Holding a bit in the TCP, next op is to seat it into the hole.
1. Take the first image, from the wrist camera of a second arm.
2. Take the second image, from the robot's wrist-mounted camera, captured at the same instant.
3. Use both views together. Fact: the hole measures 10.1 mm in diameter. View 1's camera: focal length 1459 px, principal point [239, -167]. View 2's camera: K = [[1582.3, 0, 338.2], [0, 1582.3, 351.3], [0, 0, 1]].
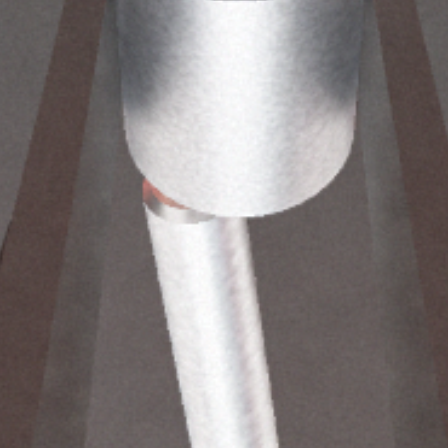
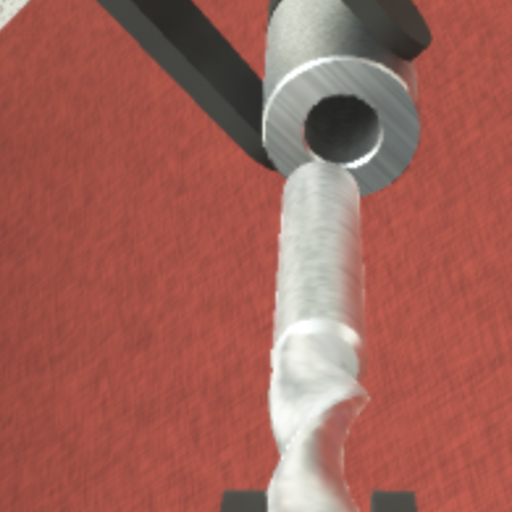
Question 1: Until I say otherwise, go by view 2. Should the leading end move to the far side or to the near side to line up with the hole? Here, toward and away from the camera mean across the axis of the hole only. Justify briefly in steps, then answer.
View 2: leading end at [321, 194], hole at [342, 131]
View 1: leading end at [190, 178], hole at [239, 123]
Let g be the gap along the axis, d the offset away from view 2's camera, and s the offset to the right in view 2
s ≈ -3.0 mm
In view 2 it looks 7.9 mm out along the axis: 0.46 g + 0.89 d + 0.01 s = 7.9
In view 1 it looks 5.4 mm out along the axis: 0.62 g - 0.58 d - 0.53 s = 5.4
Solving: g = 9.8 mm, d = 3.9 mm
=> Near side
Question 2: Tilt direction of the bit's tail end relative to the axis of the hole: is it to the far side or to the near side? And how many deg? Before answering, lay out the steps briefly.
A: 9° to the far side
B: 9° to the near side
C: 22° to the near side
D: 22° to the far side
Leading end at [321, 194]
50 mm back along its center line: [319, 373]
If it were straight, that would be at [324, 435]
The difference has a component of 59.2 px to the near side
At about 7.9 px/mm, that's 59.2 / 7.9 = 7.5 mm
Its tail end leans asin(7.5 / 50) = 9° that way, so its leading end points to the far side
=> B
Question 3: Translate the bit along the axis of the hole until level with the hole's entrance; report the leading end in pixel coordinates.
[320, 158]
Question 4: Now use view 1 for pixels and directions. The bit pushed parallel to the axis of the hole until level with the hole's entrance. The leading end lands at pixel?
[188, 115]
